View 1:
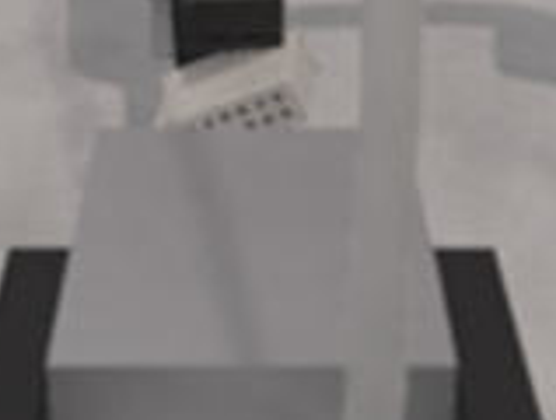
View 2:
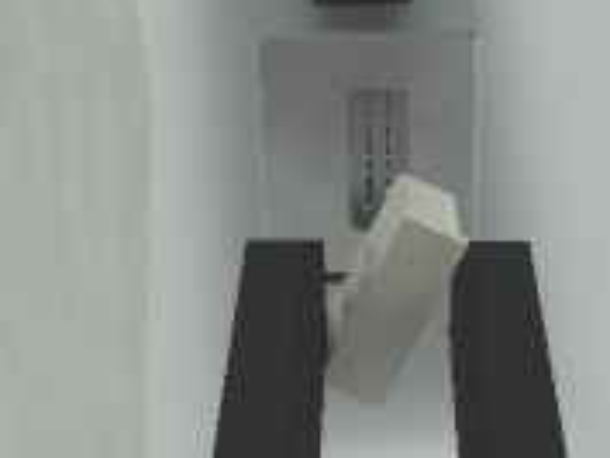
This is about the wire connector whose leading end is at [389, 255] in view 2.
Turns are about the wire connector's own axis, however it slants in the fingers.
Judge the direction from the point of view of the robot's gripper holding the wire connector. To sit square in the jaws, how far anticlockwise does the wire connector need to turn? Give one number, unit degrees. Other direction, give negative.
26

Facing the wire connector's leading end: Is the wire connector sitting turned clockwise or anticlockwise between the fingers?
Anticlockwise

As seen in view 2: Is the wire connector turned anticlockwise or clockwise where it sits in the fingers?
Clockwise

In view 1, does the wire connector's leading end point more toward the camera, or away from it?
Toward
